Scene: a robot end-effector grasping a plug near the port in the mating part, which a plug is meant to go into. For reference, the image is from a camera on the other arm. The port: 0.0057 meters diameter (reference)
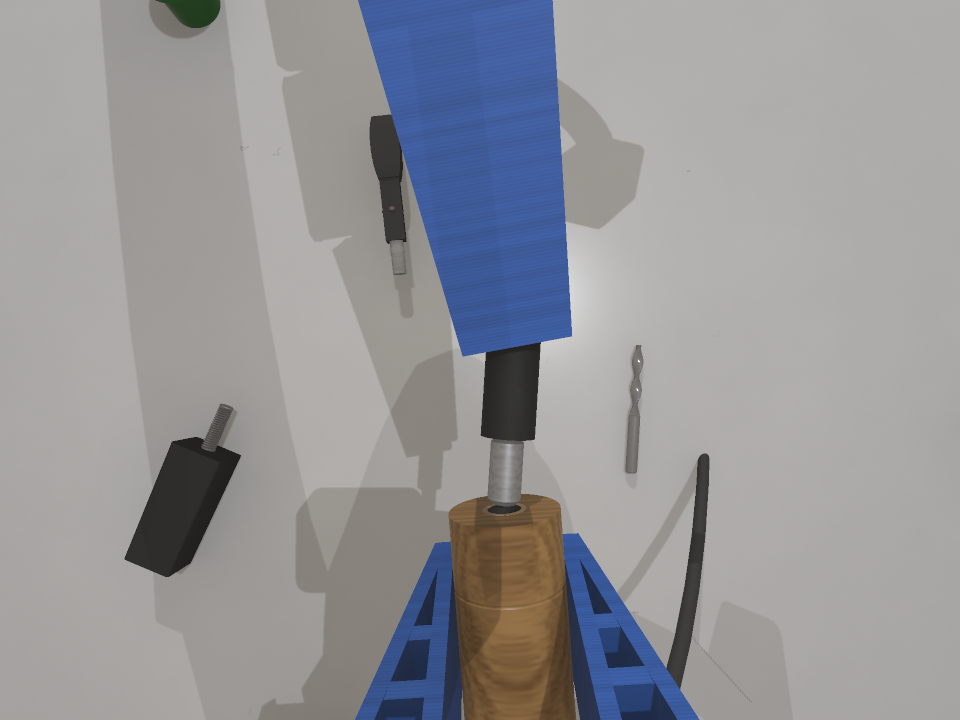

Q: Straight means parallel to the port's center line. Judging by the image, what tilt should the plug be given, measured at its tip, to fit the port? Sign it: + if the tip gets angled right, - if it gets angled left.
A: 7.9°
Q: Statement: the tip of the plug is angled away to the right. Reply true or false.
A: false
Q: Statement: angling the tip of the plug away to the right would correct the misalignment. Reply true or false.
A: true
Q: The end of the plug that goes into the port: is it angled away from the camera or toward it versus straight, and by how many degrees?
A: Toward the camera, 2.2°
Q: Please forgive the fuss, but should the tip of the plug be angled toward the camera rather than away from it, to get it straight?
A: No
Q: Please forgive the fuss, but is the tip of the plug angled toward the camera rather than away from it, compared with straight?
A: Yes
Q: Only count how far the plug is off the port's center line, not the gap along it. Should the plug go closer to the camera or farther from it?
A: Farther
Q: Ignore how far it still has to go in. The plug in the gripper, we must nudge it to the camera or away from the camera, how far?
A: Away from the camera, 1.3 mm.
